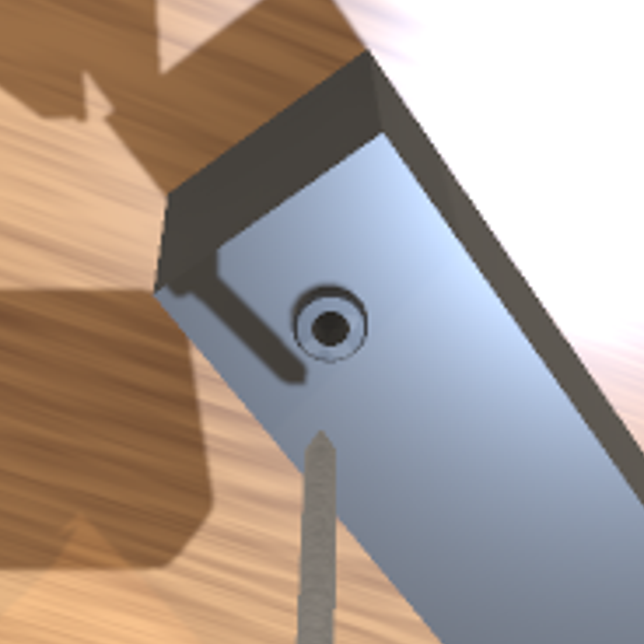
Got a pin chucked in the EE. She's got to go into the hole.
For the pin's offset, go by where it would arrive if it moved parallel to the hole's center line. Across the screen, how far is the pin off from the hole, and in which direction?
1.5 mm to the left

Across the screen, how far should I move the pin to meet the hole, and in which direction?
1.5 mm to the right

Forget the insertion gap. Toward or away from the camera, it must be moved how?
Toward the camera

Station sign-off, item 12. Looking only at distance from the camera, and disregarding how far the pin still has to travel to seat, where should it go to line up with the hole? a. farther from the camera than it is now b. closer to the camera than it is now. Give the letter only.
b

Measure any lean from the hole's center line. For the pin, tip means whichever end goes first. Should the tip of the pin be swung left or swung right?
It should be swung left.

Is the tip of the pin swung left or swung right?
It's swung right.

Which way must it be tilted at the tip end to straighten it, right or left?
left
